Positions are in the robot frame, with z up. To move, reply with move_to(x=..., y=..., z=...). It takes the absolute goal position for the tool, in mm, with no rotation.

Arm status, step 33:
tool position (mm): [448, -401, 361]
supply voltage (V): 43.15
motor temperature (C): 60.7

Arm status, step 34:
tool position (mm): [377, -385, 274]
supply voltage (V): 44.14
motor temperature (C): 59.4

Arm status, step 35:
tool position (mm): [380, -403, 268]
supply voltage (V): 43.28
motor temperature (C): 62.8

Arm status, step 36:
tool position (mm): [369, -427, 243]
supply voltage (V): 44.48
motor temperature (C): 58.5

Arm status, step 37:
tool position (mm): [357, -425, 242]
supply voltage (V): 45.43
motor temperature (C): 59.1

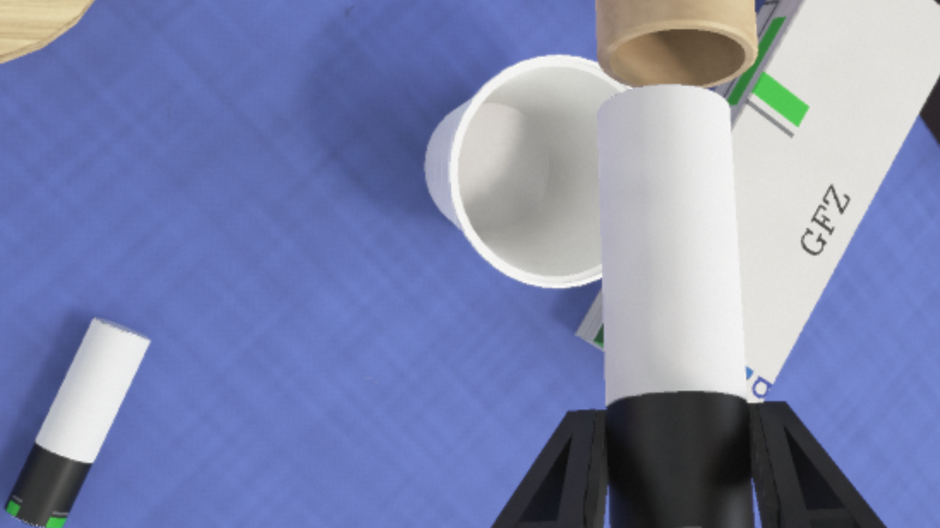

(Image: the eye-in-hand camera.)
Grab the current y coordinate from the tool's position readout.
-425
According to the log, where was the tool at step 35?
[380, -403, 268]
